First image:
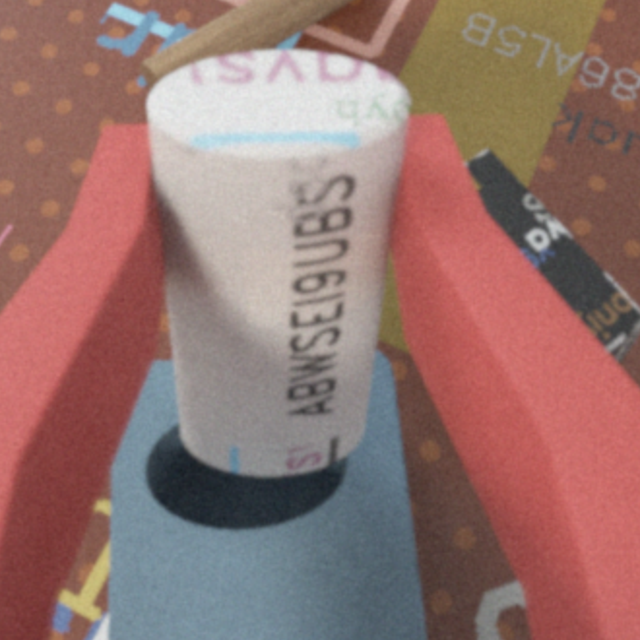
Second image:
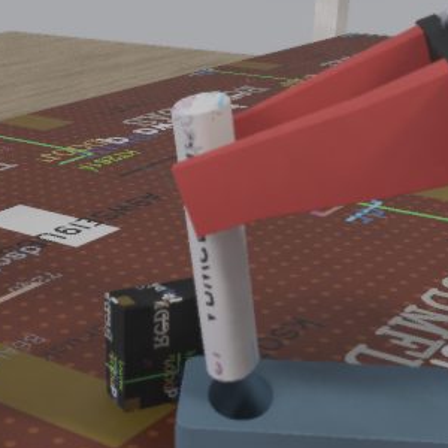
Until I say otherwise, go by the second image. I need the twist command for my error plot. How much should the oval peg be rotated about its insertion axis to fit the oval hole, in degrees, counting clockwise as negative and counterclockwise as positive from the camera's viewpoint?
2°
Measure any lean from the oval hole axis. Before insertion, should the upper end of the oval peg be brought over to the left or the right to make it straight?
right
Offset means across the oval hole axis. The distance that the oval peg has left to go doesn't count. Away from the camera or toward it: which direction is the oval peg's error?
Away from the camera.
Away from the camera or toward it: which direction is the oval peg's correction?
Toward the camera.
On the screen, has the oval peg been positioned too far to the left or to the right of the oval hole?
It has been positioned too far to the left.
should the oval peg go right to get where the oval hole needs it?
yes
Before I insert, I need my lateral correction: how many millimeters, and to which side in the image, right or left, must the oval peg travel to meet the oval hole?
2.6 mm, right
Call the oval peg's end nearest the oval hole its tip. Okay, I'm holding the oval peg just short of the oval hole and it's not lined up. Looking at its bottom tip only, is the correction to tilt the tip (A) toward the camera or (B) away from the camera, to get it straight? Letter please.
B
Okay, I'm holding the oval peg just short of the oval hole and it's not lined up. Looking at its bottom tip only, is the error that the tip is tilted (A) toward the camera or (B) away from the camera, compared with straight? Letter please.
A
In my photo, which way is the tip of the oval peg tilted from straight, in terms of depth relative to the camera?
Toward the camera
